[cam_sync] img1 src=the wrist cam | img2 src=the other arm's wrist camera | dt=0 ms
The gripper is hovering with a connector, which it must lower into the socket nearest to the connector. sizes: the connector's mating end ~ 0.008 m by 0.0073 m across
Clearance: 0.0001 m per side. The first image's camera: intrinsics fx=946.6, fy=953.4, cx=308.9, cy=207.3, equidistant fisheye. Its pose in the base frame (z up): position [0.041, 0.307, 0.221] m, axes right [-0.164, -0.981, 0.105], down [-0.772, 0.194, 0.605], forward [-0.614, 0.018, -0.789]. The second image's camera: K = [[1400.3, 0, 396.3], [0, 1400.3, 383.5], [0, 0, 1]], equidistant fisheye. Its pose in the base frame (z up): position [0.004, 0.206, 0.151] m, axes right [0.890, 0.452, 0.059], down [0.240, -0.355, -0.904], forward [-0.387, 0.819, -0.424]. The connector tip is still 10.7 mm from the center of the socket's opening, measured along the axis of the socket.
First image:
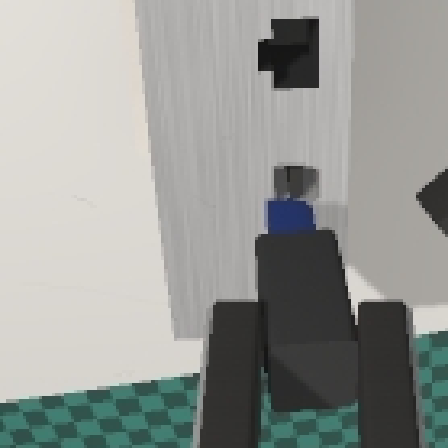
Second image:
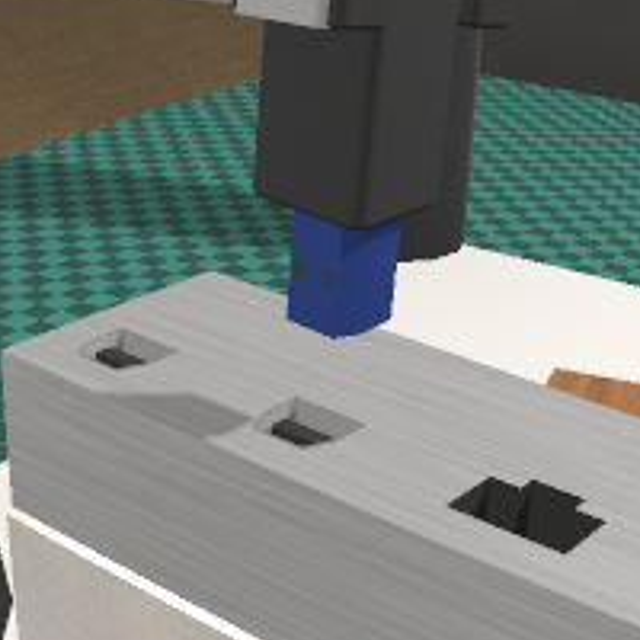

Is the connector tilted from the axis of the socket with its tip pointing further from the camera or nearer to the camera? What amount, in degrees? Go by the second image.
Further, 2°
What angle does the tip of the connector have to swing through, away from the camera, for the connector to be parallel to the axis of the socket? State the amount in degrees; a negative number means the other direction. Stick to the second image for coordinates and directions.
-2
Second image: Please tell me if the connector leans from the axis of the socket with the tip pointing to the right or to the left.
Left
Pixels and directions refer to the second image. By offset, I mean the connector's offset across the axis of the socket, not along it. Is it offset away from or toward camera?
Away
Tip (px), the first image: x=288, y=218
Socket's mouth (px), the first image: x=296, y=185
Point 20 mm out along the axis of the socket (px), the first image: x=308, y=261
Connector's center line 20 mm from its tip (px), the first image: x=301, y=298
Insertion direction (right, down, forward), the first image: [-0.10, -0.61, 0.79]
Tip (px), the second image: x=333, y=319
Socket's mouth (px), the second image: x=303, y=424
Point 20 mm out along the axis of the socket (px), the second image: x=311, y=228
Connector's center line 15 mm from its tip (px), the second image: x=347, y=168
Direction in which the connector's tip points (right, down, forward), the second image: [-0.10, 0.89, 0.45]
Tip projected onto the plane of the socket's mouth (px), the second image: x=329, y=421
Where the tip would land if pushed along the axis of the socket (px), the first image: x=283, y=179
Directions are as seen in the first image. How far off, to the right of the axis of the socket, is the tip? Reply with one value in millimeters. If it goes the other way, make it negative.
-2.1
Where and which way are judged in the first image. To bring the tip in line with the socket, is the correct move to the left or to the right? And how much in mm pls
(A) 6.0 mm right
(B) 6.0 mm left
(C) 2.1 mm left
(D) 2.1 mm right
D
